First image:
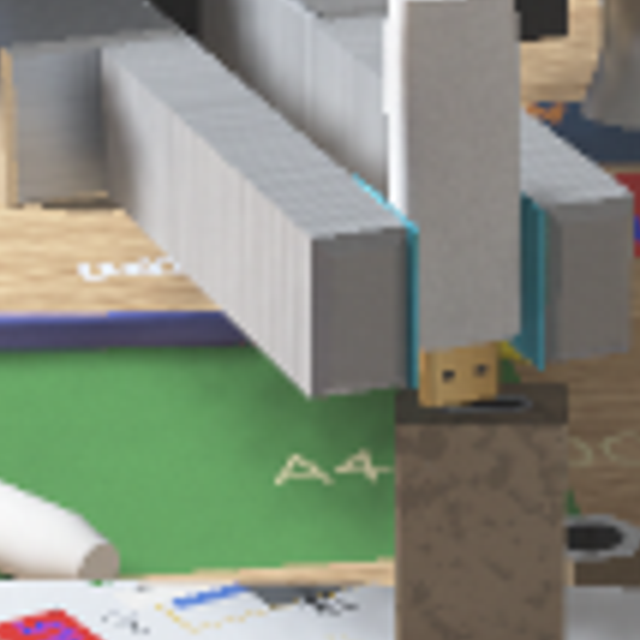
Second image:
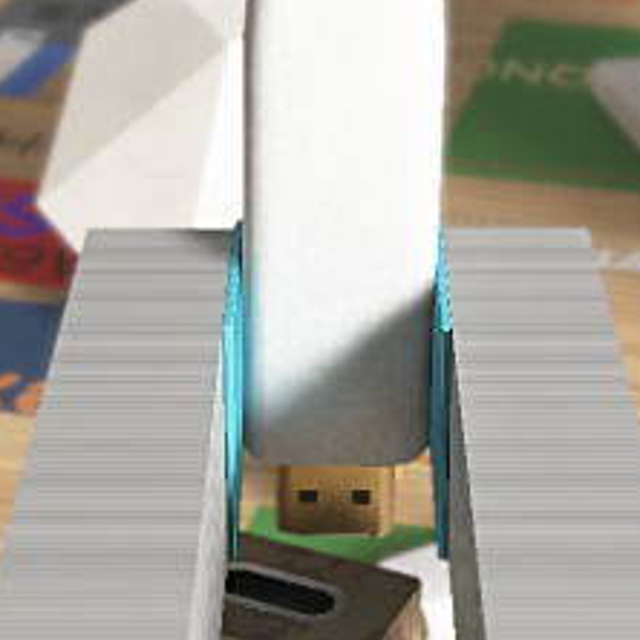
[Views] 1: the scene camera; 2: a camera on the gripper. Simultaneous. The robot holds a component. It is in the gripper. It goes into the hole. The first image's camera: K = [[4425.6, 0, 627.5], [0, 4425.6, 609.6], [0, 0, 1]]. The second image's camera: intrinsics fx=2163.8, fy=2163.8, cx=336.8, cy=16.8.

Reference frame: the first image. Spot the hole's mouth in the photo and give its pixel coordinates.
(481, 403)
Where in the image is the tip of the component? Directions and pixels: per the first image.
(460, 399)
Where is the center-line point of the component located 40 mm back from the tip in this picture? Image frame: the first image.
(451, 16)
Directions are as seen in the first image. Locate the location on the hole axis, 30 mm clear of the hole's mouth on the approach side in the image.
(481, 123)
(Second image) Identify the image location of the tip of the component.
(333, 527)
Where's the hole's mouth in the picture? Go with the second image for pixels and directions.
(274, 592)
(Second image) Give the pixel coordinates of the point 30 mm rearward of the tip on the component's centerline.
(341, 133)
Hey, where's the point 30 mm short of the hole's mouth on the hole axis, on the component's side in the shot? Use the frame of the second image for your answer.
(272, 189)
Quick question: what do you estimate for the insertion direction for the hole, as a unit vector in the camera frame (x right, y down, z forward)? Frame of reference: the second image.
[0.00, 0.95, 0.33]
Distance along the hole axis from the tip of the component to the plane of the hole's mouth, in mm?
3 mm
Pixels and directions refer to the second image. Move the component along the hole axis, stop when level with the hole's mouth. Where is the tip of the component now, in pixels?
(333, 559)
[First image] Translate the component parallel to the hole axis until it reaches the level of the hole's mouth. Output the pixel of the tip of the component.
(460, 423)
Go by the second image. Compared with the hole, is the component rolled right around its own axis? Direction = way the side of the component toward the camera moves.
Yes
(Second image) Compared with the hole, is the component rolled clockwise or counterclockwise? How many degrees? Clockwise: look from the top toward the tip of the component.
Counterclockwise, 24.4 deg
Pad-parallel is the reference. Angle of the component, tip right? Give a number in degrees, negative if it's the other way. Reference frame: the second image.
-0.9
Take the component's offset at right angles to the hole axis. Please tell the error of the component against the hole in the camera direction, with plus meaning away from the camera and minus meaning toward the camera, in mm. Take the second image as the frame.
+4 mm
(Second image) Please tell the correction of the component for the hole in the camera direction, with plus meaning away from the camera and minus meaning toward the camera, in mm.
-4 mm
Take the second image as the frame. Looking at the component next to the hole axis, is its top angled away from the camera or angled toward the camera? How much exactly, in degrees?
Toward, 1.2 deg
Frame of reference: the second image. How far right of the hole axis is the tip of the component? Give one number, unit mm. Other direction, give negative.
4
